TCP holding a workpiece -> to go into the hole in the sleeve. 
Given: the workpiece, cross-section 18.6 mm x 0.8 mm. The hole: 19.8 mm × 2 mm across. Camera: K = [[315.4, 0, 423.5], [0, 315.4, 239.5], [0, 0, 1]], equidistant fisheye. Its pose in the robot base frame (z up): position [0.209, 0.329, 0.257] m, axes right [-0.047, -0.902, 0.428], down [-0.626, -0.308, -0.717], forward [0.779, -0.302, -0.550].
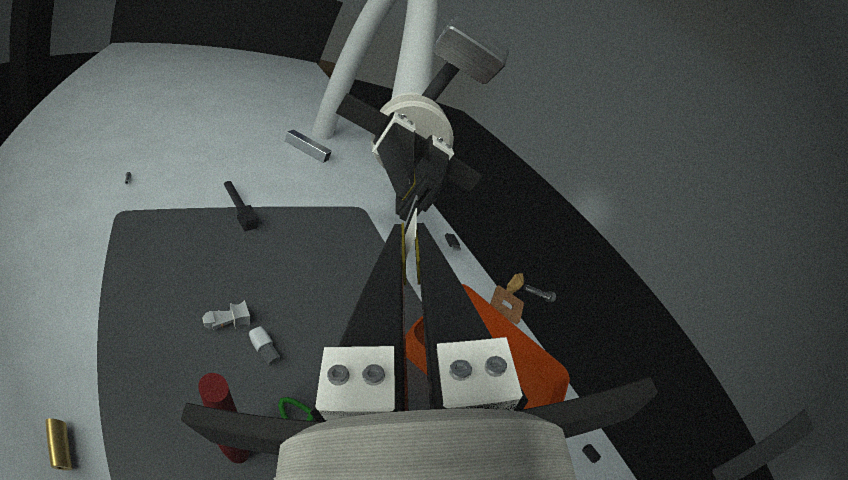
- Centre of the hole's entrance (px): (418, 203)
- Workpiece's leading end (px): (410, 210)
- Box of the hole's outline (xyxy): [406, 188, 431, 218]
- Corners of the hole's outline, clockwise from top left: (428, 188), (431, 190), (409, 218), (406, 216)
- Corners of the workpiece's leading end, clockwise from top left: (415, 194), (417, 195), (406, 225), (404, 225)
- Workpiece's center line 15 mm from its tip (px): (409, 231)
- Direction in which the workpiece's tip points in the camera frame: [0.00, -0.67, 0.74]
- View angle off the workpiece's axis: 37°
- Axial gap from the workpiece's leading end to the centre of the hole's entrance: 12.5 mm
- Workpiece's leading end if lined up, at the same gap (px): (419, 216)
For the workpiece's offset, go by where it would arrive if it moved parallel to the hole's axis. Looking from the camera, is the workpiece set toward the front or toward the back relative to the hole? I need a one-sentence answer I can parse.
It is set toward the front.
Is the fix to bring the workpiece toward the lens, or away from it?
Away from the lens, 3.8 mm.
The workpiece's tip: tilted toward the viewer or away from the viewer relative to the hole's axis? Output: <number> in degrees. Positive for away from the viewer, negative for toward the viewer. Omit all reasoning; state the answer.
-5
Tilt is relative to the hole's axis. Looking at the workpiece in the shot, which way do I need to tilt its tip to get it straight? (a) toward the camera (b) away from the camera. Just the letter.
b
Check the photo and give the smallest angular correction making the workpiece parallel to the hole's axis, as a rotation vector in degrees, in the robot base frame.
[0, 6, 1]
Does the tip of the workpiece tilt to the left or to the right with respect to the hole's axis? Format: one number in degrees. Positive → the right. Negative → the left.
+4
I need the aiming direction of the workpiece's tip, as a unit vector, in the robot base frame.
[1.00, -0.02, 0.07]
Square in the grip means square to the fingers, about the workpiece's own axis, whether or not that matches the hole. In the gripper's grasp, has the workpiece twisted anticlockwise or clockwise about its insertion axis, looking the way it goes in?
Clockwise
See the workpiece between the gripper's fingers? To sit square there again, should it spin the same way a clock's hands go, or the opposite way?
It should spin the opposite way to a clock's hands, by 19°.
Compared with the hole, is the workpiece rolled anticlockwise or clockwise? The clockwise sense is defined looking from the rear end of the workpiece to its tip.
Anticlockwise
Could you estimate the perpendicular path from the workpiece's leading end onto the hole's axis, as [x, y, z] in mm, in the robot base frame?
[-0.1, -5.4, -1.4]
